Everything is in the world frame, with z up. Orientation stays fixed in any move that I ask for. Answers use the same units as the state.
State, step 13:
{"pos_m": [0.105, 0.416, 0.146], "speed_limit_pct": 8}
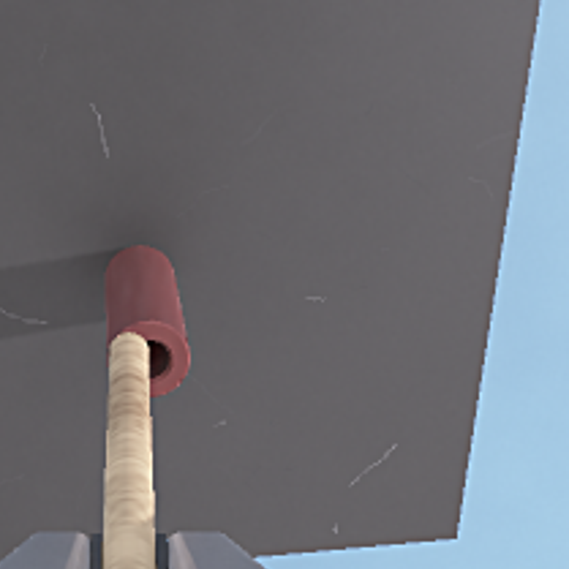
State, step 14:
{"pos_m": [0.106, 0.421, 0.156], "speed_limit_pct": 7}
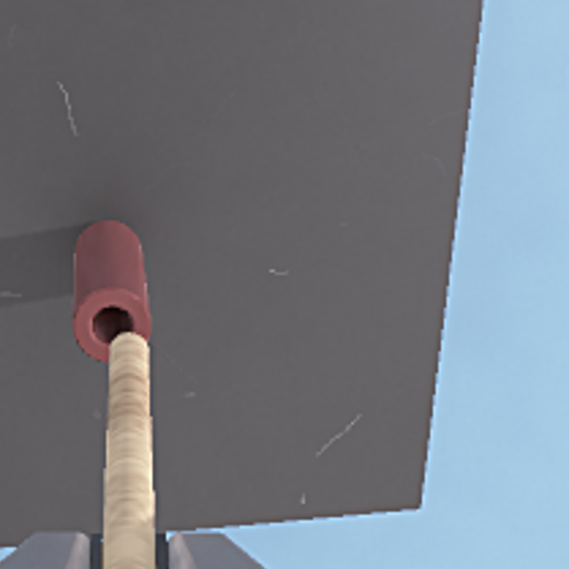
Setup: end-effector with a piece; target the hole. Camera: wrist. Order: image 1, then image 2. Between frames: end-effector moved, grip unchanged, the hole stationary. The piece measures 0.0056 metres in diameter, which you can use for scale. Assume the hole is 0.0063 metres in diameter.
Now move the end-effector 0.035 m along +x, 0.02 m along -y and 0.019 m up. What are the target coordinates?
[0.141, 0.401, 0.175]

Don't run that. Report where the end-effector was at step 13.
[0.105, 0.416, 0.146]
